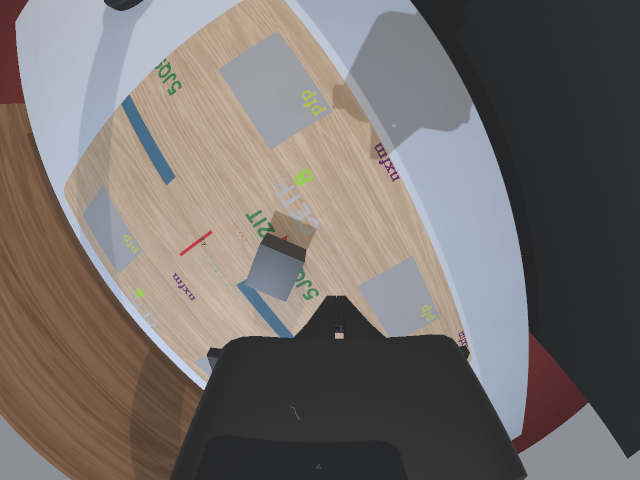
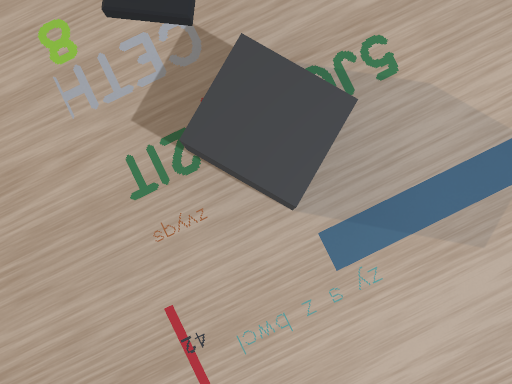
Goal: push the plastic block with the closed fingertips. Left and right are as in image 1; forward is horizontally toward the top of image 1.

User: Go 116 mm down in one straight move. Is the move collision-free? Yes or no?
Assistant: No
